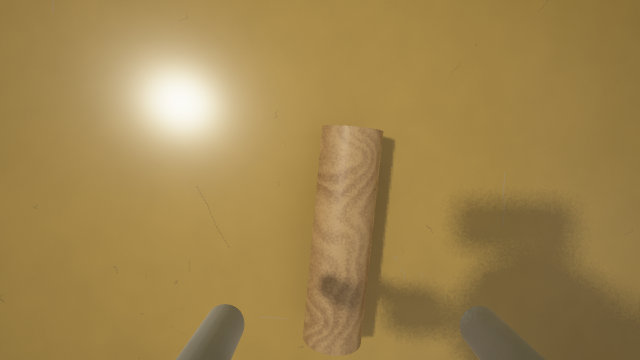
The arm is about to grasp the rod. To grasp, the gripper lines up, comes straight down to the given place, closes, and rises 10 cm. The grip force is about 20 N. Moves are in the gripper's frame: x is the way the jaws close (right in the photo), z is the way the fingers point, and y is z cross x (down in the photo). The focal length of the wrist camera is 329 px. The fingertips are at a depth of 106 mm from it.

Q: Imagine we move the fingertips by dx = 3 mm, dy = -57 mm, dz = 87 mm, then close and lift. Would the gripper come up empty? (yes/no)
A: no
